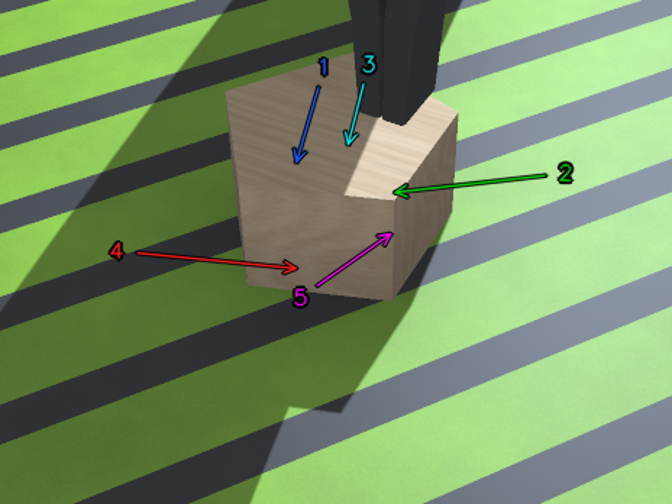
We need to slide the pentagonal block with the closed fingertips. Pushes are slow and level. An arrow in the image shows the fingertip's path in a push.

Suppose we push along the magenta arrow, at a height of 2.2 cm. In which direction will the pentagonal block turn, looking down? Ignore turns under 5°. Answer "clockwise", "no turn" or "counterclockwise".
counterclockwise
